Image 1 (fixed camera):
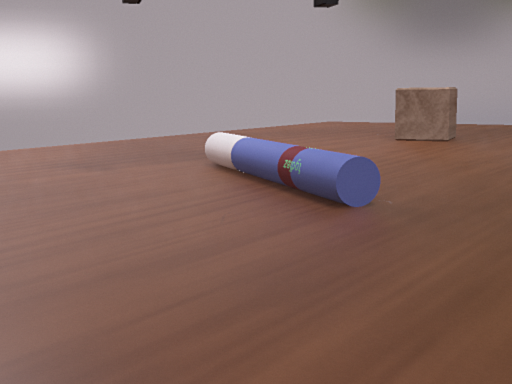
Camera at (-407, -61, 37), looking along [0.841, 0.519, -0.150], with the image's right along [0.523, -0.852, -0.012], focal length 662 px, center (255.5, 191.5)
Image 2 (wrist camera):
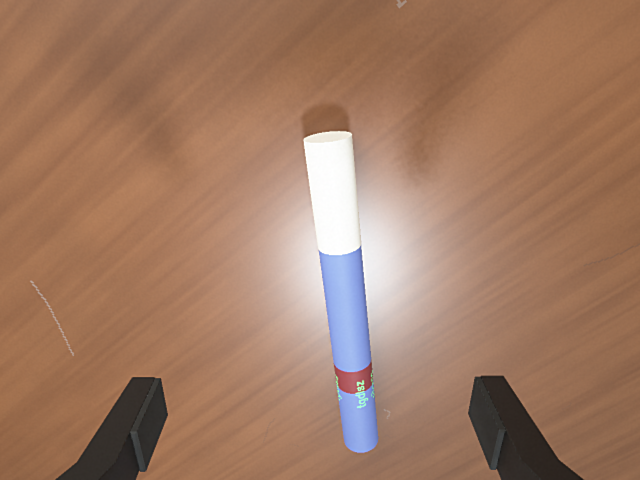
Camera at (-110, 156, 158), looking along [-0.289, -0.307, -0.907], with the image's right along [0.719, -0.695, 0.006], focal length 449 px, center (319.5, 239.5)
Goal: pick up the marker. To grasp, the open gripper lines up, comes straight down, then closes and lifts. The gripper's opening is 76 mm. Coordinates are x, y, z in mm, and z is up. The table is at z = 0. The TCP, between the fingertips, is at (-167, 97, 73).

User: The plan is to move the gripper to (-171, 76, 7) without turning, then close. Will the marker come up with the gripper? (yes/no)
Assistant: yes

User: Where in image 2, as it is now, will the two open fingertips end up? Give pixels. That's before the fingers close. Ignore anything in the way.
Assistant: (252, 308) and (442, 307)
